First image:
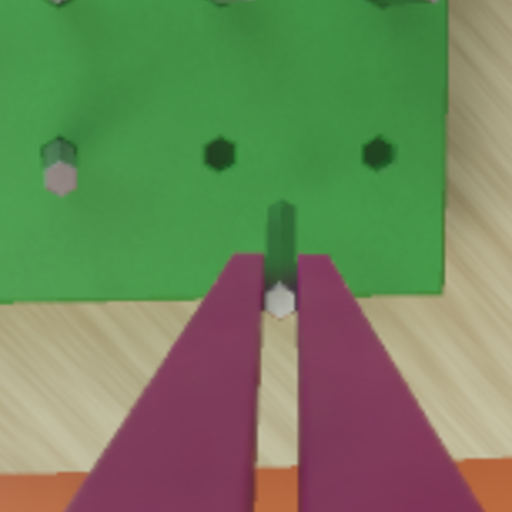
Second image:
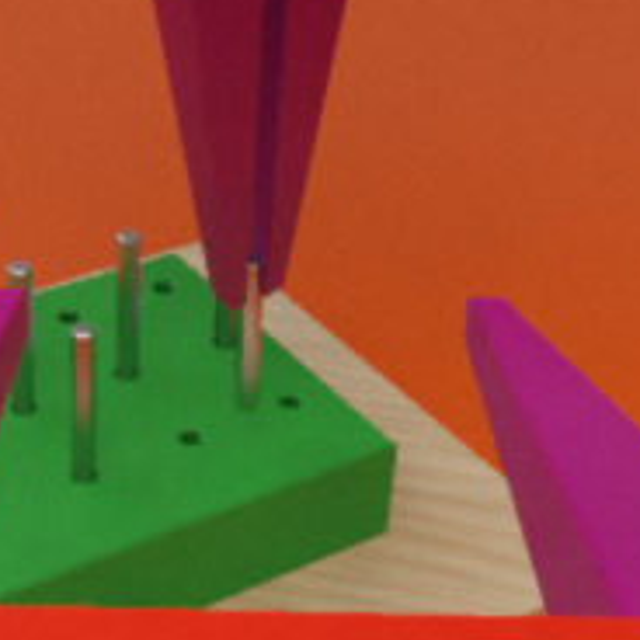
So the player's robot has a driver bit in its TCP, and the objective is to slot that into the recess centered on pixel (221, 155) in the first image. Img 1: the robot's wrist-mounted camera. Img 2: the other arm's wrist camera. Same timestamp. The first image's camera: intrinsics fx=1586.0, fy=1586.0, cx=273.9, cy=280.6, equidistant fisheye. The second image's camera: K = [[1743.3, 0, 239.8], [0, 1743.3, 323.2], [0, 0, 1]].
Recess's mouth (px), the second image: (190, 436)
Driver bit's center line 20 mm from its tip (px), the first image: (280, 264)
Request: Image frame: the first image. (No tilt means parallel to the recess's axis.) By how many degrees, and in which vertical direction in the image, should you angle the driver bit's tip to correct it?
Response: 9° down
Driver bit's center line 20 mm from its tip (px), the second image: (248, 317)
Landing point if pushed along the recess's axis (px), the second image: (244, 445)
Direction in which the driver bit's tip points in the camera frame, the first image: [0.01, -0.31, 0.95]
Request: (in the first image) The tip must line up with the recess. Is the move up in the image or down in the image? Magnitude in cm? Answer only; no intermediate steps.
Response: 0.65 cm up
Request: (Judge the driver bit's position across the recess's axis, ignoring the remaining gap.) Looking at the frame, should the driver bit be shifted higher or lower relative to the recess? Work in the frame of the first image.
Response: Higher
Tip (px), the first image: (281, 214)
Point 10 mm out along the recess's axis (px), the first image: (230, 162)
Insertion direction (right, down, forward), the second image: [-0.05, 0.83, 0.55]
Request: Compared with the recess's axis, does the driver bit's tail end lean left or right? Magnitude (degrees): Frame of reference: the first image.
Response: 8° left
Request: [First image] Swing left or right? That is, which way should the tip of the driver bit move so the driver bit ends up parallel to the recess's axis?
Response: Left
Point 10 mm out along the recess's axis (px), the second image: (192, 387)
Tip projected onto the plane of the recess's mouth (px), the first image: (272, 206)
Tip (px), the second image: (247, 404)
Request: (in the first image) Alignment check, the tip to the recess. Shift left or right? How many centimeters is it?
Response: 0.64 cm left
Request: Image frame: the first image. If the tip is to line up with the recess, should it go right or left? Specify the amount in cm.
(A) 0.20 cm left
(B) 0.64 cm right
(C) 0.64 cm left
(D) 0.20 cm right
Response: C
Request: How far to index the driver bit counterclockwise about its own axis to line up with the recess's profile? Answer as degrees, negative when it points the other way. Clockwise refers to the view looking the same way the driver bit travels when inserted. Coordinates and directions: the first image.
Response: 0
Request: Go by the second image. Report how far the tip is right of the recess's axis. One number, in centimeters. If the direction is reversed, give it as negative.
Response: +0.90
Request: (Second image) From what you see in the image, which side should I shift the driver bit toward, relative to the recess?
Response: The left
